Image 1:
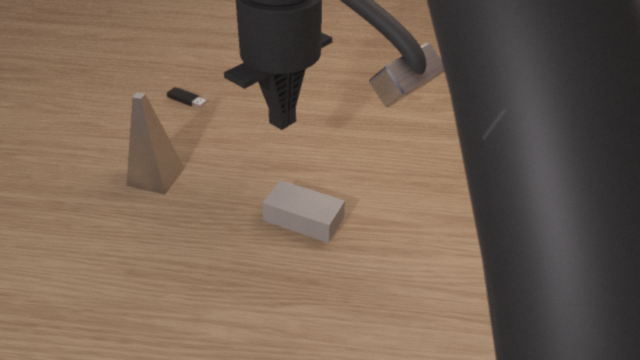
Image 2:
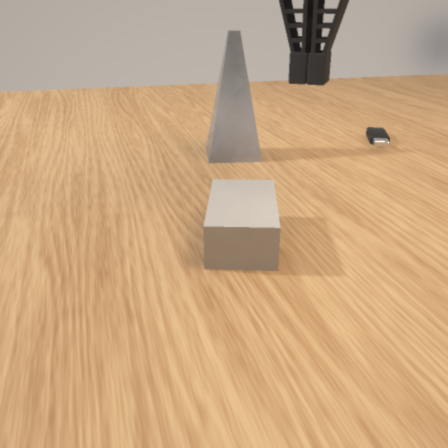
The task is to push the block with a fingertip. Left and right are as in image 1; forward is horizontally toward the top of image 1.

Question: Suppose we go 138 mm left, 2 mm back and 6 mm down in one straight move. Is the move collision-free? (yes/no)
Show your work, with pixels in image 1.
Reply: Path of the gripper's tip: [282, 122] to [128, 127]
Height above the table: 76 mm to 69 mm
After 113 mm, a finger hits the solid steel pyramid at [147, 124].
Answer: no
